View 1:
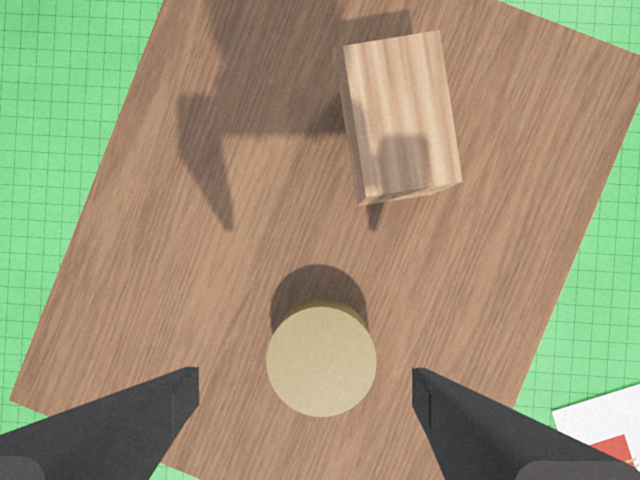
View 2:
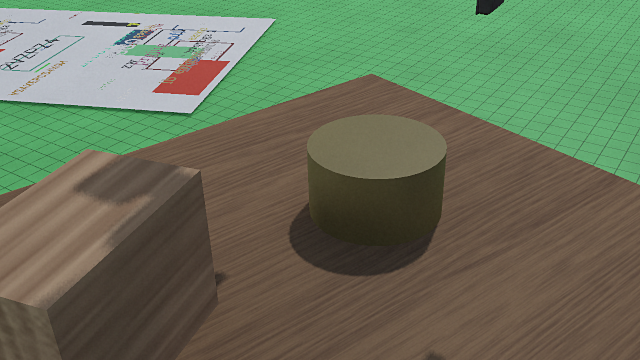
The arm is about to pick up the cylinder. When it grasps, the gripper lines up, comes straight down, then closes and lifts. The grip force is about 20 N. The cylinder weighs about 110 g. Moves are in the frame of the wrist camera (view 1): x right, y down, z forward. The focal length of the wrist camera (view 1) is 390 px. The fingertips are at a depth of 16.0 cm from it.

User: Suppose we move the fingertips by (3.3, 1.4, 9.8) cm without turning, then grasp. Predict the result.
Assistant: A finger hits the cylinder on the way in.

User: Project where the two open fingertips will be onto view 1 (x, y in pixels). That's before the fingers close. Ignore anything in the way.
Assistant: (295, 351) and (427, 351)

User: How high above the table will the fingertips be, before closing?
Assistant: 1.1 cm
